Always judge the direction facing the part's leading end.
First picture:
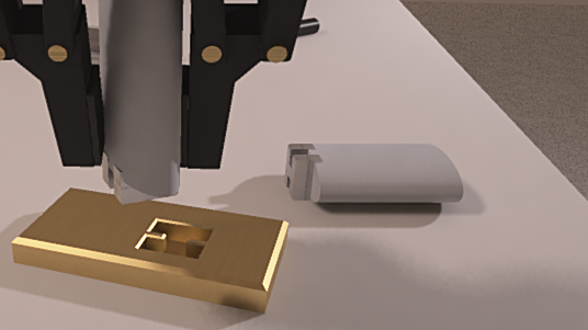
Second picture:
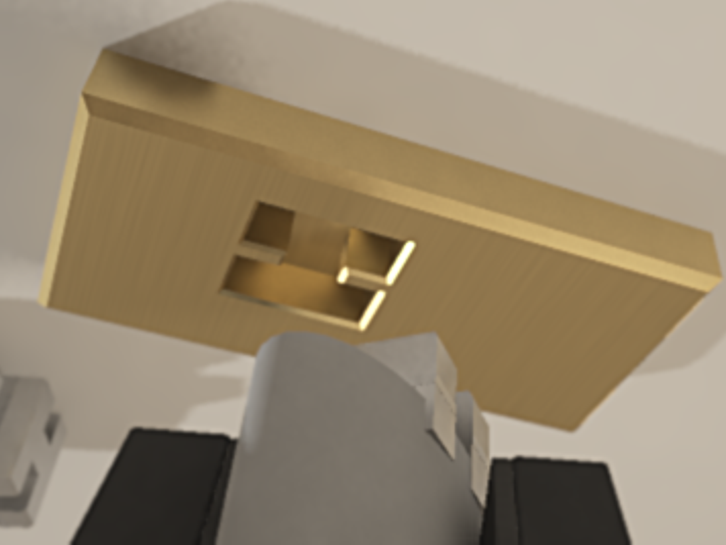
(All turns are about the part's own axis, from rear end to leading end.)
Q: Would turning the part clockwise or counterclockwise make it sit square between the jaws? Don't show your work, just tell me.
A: counterclockwise
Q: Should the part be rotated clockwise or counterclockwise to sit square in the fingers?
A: counterclockwise
